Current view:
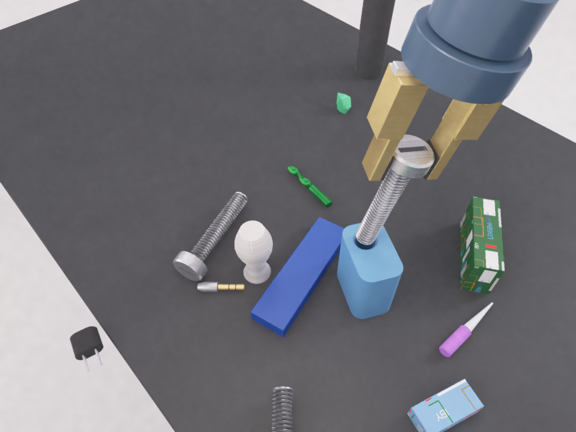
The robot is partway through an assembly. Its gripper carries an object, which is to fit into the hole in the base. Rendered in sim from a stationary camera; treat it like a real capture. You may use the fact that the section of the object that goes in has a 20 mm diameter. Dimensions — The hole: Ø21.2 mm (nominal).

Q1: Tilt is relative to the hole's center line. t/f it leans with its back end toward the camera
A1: false

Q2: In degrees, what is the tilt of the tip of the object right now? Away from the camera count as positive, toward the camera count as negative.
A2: -4°

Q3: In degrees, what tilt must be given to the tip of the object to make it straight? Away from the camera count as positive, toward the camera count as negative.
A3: +4°

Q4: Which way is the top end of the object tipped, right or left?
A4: It's tipped right.

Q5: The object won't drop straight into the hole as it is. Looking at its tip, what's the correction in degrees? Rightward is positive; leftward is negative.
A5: +11°
